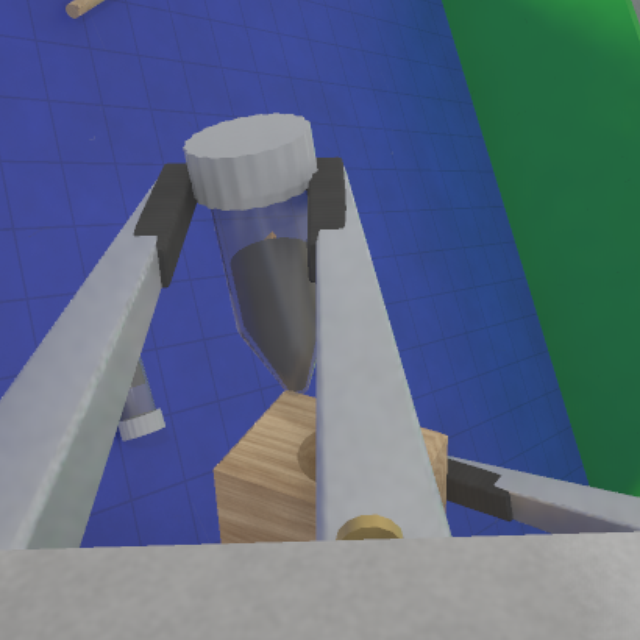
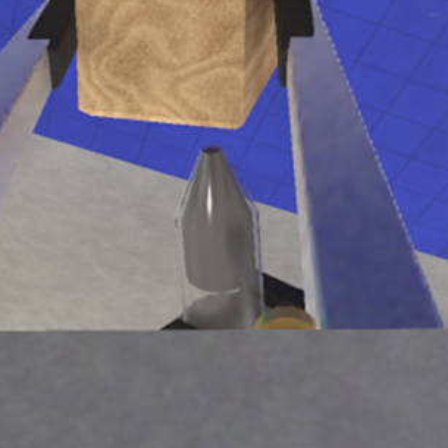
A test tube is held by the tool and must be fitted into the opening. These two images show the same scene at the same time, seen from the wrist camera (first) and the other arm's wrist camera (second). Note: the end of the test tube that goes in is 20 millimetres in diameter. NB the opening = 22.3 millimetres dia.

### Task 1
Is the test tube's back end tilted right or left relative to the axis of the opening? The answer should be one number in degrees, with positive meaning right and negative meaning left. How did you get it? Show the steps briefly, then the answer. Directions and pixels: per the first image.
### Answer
Tip at (297, 388)
50 mm back along its center line: (255, 179)
If it were straight, that would be at (285, 176)
The difference has a component of 29.7 px left
At about 5.06 px/mm, that's 29.7 / 5.06 = 5.9 mm
Its back end leans asin(5.9 / 50) = 7° that way, so its tip points right
Answer: -7

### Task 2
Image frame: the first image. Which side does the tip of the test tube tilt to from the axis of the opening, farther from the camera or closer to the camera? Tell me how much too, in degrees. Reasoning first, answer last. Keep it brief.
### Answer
Tip at (297, 388)
50 mm back along its center line: (255, 179)
If it were straight, that would be at (285, 176)
The difference has a component of 0.1 px closer to the camera
At about 1.83 px/mm, that's 0.1 / 1.83 = 0.1 mm
Its back end leans asin(0.1 / 50) = 0° that way
Answer: 0°

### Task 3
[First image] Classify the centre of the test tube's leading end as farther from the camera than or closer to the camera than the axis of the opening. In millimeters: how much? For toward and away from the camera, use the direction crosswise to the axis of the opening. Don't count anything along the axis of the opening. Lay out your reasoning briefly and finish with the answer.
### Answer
The first image: tip at (297, 388), opening at (347, 454)
The second image: tip at (211, 148), opening at (190, 96)
Let g be the gap along the axis, d the offset away from the first image's camera, and s the offset to the right in the first image
s ≈ -10.4 mm
In the first image it looks 14.2 mm out along the axis: 0.77 g + 0.63 d + 0.02 s = 14.2
In the second image it looks 11.9 mm out along the axis: 0.94 g - 0.23 d + 0.24 s = 11.9
Solving: g = 16.1 mm, d = 3.2 mm
Answer: Farther, 3.2 mm

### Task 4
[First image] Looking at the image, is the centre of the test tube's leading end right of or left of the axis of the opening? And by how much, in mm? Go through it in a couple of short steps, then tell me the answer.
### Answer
Tip at (297, 388), opening at (347, 454)
Gap along the axis ≈ 16.0 mm
Pushed straight in, it lands at (300, 447)
Its miss has a component of 46.1 px left
Scale that way ≈ 4.43 px/mm
Offset = 46.1 / 4.43 = 10.4 mm
Answer: Left, 10.4 mm

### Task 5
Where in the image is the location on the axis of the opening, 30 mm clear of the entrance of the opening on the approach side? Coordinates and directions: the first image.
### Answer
(343, 339)

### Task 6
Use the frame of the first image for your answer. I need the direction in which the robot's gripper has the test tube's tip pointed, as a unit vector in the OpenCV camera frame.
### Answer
[0.16, 0.91, 0.38]

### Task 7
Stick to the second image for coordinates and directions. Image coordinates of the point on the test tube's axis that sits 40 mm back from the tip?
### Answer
(222, 293)

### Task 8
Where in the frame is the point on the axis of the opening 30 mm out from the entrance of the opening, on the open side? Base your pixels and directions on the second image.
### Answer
(189, 224)

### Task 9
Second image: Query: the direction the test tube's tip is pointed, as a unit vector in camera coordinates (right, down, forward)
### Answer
[-0.06, -0.95, -0.32]

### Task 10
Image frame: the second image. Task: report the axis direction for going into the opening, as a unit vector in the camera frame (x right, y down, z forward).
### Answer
[0.02, -0.97, -0.23]

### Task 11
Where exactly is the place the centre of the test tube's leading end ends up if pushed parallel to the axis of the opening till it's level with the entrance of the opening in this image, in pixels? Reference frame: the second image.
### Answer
(212, 82)
